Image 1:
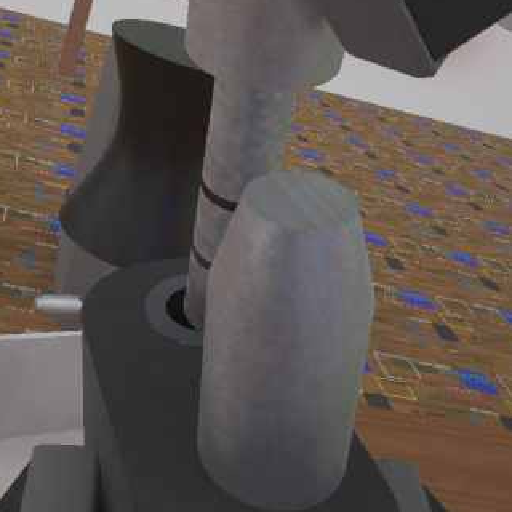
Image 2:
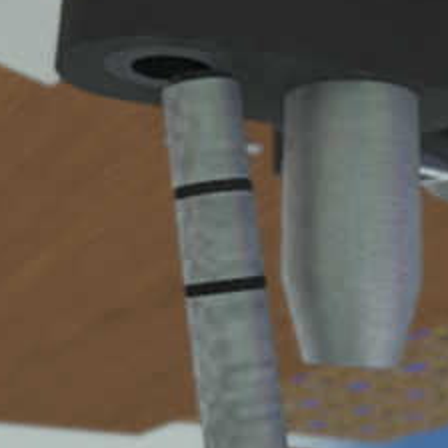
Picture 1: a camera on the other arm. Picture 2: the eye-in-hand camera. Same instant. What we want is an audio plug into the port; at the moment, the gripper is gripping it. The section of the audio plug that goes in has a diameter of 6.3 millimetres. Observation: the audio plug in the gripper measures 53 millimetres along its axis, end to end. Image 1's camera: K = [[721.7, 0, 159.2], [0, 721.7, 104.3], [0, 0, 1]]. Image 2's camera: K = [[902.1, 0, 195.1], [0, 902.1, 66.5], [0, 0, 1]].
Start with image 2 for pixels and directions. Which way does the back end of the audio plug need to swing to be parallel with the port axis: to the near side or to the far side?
Near side
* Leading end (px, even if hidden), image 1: (215, 316)
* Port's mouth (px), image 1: (199, 307)
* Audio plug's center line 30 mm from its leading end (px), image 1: (262, 48)
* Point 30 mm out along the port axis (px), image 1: (217, 19)
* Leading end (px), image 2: (199, 76)
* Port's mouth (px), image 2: (171, 68)
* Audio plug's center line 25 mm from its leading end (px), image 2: (239, 393)
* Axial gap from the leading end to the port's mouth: 0.6 mm
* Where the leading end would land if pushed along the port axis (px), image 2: (199, 70)
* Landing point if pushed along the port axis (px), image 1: (214, 320)

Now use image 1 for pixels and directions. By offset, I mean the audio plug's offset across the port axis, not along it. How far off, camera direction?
1.7 mm too close to the camera.

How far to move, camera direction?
1.7 mm away from the camera.
